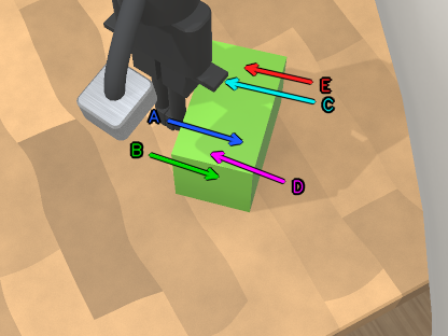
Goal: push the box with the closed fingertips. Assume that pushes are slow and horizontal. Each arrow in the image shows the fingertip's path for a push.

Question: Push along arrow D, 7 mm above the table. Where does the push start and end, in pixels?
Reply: From (283, 181) to (213, 154)

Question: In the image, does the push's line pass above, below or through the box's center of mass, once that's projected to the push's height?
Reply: Below it

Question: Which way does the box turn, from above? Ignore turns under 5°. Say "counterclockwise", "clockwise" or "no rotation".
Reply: clockwise
